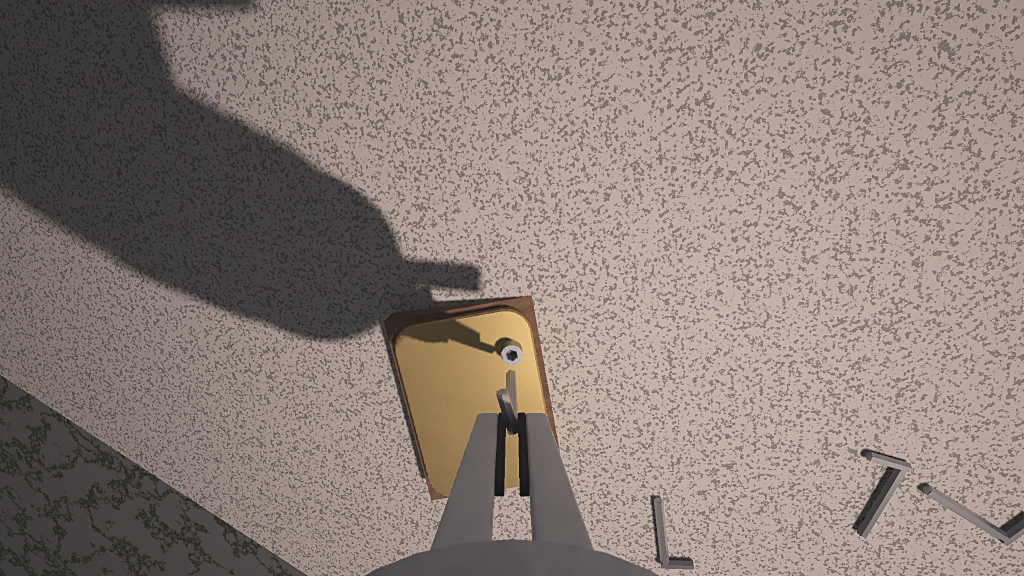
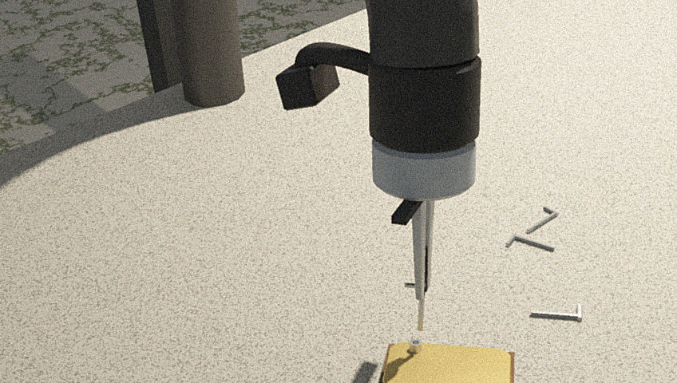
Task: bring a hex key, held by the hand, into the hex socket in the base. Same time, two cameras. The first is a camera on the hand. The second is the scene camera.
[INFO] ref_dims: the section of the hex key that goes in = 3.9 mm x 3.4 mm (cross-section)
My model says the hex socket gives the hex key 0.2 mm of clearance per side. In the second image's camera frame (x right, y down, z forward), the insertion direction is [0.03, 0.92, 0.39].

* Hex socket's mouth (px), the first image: (511,355)
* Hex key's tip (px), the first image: (511,373)
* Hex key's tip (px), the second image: (420,330)
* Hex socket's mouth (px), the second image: (415,342)
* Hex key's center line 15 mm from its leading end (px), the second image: (421,311)
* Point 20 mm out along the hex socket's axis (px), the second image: (415,316)
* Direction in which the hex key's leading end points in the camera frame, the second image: [-0.01, 0.92, 0.40]
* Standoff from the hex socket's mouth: 10.2 mm
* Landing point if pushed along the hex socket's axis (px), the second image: (420,343)
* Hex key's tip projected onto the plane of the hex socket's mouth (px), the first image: (511,363)

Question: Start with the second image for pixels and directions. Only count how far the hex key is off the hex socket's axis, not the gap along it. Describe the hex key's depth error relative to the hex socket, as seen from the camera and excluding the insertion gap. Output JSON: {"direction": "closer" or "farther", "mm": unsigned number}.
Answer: {"direction": "closer", "mm": 1.1}

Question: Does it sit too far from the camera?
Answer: No.

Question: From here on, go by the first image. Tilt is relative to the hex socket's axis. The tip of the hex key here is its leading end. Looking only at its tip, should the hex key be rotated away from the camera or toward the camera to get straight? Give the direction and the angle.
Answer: Away from the camera, 2.3°

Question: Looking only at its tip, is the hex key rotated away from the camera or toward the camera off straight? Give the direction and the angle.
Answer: Toward the camera, 2.3°
